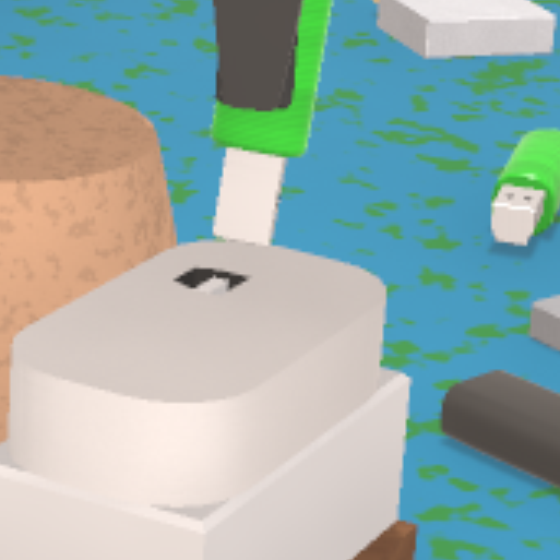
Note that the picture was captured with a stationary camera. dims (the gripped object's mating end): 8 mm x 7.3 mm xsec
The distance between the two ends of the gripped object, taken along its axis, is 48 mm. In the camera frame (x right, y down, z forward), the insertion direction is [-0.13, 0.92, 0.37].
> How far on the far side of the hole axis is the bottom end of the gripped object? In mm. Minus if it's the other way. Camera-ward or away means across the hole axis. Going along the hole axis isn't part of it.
-3.1

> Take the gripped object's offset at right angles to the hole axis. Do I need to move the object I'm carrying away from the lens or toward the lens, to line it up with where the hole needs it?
I need to move it away from the lens.

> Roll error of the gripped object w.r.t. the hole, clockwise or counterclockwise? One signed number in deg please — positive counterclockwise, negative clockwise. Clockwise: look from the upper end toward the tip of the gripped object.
+21

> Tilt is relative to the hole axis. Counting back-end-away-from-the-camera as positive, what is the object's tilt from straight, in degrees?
11 degrees

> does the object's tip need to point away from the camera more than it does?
yes

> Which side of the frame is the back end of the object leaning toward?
Right

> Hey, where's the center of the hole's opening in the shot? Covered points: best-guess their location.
(209, 280)

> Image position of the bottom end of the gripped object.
(242, 238)

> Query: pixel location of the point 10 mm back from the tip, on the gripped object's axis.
(255, 162)

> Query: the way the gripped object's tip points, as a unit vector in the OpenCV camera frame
[-0.19, 0.97, 0.17]

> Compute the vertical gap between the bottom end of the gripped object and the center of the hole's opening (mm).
7.3

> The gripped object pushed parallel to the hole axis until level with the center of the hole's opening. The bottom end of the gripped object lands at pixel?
(238, 290)
